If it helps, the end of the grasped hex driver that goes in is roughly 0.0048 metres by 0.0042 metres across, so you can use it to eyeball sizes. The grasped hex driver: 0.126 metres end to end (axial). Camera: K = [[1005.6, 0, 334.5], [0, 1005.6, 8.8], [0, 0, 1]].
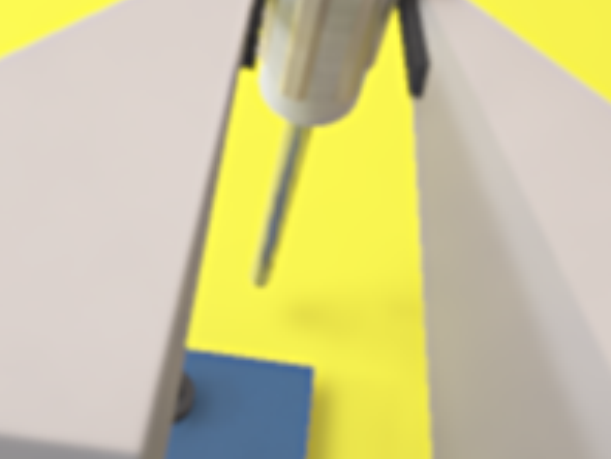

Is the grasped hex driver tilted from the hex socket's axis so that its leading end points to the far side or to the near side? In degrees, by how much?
1 deg to the far side

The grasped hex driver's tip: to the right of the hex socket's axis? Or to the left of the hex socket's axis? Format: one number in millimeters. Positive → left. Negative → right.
-14

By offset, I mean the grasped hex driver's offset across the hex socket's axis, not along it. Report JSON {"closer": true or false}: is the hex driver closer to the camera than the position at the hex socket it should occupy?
{"closer": false}

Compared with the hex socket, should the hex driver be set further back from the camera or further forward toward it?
Further forward

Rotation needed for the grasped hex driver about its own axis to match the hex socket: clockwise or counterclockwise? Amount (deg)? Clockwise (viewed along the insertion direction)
Can't tell exactly from this view: somewhere between 14 deg clockwise and 15 deg counterclockwise. I'd look again from closer, or from another side.
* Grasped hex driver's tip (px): [260, 278]
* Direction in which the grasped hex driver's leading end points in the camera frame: [-0.16, 0.59, 0.79]
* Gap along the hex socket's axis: 2 mm
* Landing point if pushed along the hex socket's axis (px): [259, 282]
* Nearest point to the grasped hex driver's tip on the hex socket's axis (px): [171, 388]
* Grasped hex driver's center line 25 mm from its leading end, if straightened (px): [273, 227]
